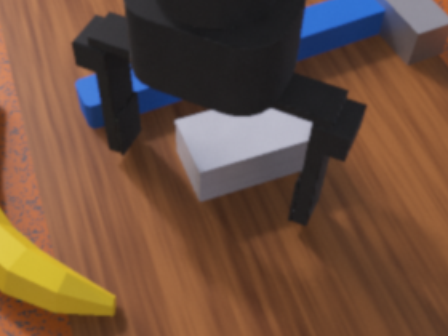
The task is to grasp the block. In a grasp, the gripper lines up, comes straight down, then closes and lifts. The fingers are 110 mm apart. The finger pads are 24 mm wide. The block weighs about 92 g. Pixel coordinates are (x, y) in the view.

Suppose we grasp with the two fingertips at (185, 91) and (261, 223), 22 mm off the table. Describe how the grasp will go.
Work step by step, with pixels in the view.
Way in: clear.
The fingers overlap it by 8 mm from their tips.
Width at the pads: 42 mm
Once gripped, the pads press on it head-on.
Weight: about 92 g
Center of mass: (248, 143), 21 mm horizontally from the middle of where it's gripped
The pads can hold that.
Answer: It's held firmly, and lifts cleanly.
